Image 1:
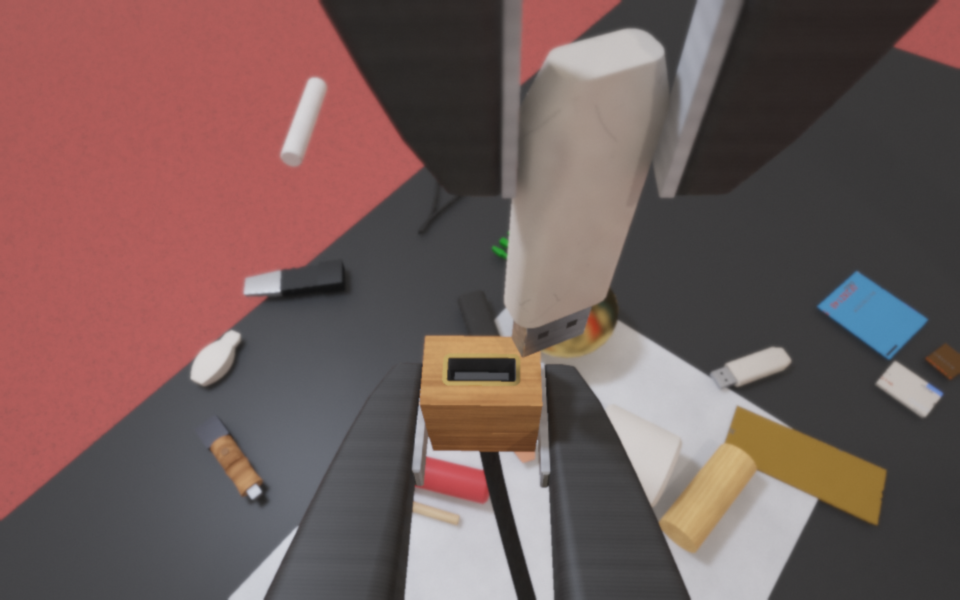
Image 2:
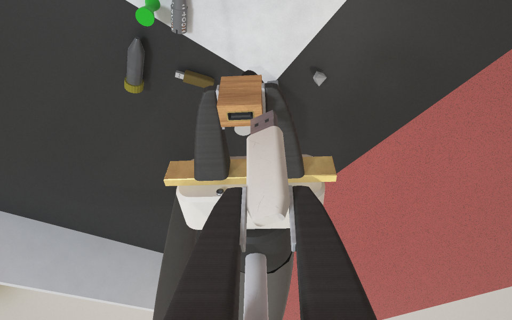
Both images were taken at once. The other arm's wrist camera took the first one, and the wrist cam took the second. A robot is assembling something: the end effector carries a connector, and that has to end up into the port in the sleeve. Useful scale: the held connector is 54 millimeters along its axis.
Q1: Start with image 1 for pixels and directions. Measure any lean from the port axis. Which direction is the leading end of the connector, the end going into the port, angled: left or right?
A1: left
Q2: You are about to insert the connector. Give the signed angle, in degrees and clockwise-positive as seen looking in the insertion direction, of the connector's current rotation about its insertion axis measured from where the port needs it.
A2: -26°
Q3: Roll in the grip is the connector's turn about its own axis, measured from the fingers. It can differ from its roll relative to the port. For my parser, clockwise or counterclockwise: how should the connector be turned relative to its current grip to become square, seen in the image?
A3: clockwise
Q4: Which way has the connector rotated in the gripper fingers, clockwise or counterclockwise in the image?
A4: Counterclockwise
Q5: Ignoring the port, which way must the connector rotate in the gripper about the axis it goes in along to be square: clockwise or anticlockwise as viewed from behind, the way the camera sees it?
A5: clockwise
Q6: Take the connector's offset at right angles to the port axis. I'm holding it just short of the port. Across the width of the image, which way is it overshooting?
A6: To the right.
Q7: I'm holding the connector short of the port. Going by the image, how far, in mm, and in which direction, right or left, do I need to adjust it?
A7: 11 mm, left
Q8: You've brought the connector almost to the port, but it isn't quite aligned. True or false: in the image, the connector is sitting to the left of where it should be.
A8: False
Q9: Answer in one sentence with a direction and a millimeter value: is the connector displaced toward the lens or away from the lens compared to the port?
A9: It is displaced 4 mm away from the lens.
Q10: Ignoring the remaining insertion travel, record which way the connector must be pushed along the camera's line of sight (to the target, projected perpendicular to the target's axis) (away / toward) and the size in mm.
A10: Toward, 4 mm
